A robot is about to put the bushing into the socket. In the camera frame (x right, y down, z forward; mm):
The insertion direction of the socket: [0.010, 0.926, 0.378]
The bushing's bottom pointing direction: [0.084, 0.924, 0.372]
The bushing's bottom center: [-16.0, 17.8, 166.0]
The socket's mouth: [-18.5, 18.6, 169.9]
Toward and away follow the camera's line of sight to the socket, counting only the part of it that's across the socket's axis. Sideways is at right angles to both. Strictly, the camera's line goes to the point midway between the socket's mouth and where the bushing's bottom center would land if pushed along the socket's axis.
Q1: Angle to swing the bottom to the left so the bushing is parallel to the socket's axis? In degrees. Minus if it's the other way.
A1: 4
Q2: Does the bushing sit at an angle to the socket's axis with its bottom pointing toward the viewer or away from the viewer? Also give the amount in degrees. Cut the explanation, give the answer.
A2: toward, 1 deg
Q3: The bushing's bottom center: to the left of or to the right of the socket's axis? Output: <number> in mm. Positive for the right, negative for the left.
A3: 2.2
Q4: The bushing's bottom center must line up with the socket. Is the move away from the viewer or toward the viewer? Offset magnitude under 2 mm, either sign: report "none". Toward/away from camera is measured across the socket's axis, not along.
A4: away
